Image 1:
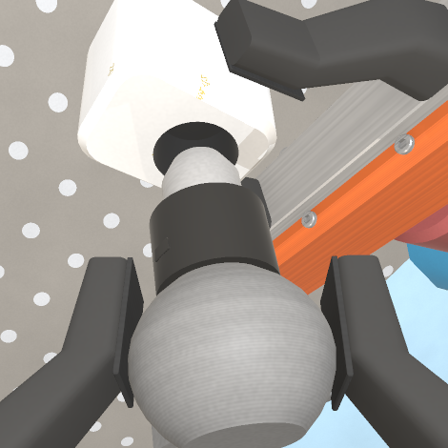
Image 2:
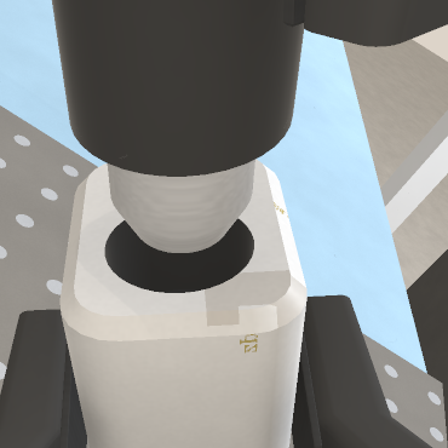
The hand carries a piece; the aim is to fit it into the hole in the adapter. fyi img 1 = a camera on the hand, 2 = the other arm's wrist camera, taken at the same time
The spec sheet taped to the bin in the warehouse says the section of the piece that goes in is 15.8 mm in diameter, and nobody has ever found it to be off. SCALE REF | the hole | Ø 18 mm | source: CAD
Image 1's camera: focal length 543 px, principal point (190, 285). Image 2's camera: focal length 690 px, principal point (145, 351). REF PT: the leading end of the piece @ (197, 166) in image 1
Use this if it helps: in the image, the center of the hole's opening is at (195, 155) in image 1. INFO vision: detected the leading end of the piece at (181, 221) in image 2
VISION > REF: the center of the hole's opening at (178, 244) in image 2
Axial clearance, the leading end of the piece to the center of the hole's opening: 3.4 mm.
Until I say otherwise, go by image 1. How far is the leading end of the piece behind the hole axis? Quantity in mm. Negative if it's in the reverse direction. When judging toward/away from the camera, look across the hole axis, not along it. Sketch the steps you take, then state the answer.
Image 1: tip at (197, 166), hole at (195, 155)
Image 2: tip at (181, 221), hole at (178, 244)
Let g be the gap along the axis, d the offset away from image 1's camera, and s the offset to the right in image 1
s ≈ 0.3 mm
In image 1 it looks 2.2 mm out along the axis: 0.7 g + 0.72 d = 2.2
In image 2 it looks 2.7 mm out along the axis: 0.81 g - 0.34 d - 0.48 s = 2.7
Solving: g = 3.4 mm, d = -0.3 mm
=> -0.3
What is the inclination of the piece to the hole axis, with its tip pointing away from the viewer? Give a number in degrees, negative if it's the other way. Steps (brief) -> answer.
If it were straight, the piece would be seen about 45° from end-on
It's seen about 47° from end-on
Its back end leans 47 - 45 = 2° away from the viewer, so its tip points toward the viewer
=> -2
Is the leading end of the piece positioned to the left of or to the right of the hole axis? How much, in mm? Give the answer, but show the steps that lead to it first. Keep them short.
Tip at (197, 166), hole at (195, 155)
Gap along the axis ≈ 3.4 mm
Pushed straight in, it lands at (197, 154)
Its miss has a component of 1.4 px to the right
Scale that way ≈ 4.77 px/mm
Offset = 1.4 / 4.77 = 0.3 mm
=> right, 0.3 mm
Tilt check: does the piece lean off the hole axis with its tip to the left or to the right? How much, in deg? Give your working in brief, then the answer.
Tip at (197, 166)
50 mm back along its center line: (237, 399)
If it were straight, that would be at (207, 397)
The difference has a component of 29.6 px to the right
At about 6.34 px/mm, that's 29.6 / 6.34 = 4.7 mm
Its back end leans asin(4.7 / 50) = 5° that way, so its tip points to the left
=> left, 5°
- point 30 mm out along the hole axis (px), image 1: (200, 274)
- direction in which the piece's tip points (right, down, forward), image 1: [-0.12, -0.85, 0.51]
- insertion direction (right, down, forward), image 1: [-0.02, -0.84, 0.54]
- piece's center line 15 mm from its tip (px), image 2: (180, 103)
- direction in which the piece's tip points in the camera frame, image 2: [0.05, 0.64, 0.77]
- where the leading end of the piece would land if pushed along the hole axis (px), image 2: (182, 245)
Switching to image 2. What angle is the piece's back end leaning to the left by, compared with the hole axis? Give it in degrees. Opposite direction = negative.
-2
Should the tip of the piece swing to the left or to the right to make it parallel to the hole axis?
right
